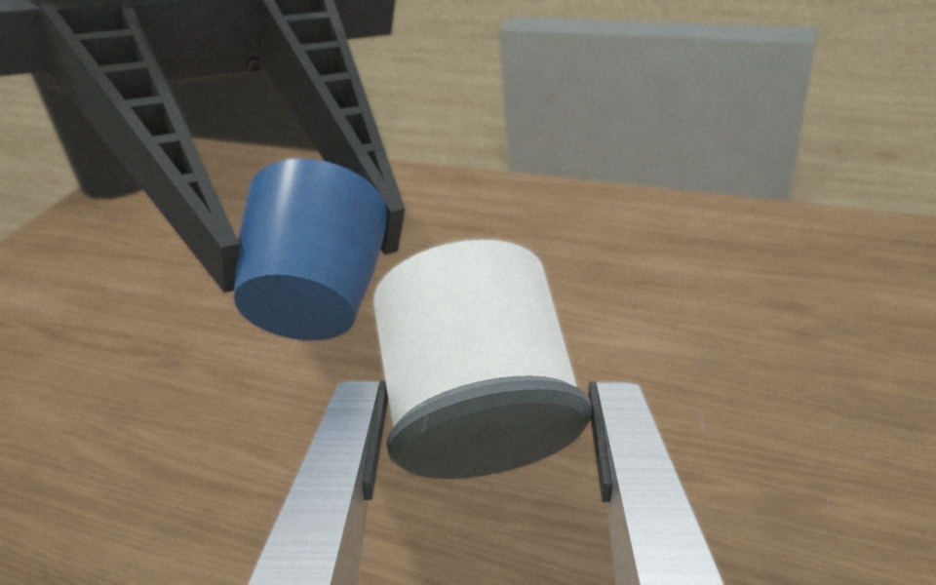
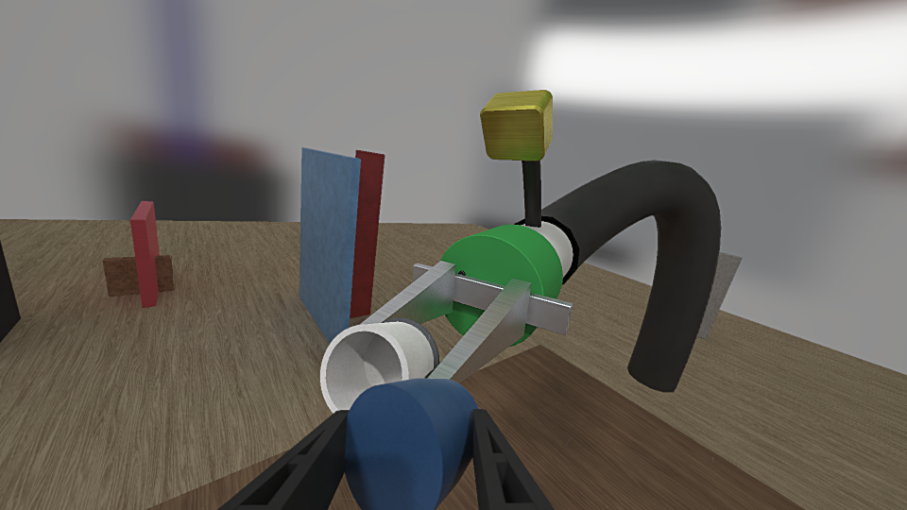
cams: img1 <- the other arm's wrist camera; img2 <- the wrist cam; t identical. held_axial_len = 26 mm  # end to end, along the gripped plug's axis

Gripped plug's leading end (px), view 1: (294, 309)
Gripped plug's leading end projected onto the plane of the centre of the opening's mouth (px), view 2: (449, 416)
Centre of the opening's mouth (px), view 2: (362, 374)
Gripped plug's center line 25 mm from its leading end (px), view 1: (318, 210)
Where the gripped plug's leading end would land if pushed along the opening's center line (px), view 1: (296, 324)
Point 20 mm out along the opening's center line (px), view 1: (441, 208)
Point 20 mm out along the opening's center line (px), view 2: (324, 389)
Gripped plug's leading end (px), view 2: (446, 420)
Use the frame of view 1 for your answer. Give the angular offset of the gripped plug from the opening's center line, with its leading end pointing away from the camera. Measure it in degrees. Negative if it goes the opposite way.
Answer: -3
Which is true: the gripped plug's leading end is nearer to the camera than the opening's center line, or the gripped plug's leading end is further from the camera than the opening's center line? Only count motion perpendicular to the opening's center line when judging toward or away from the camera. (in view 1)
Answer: Further
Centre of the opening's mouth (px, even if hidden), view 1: (459, 290)
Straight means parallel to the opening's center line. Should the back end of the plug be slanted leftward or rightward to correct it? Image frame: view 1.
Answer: It should be slanted leftward.
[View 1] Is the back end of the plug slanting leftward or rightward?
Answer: It slants rightward.
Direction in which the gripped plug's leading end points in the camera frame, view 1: [-0.07, 0.83, -0.56]
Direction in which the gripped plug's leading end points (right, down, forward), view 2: [0.51, 0.16, 0.85]
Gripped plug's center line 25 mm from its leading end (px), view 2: (388, 453)
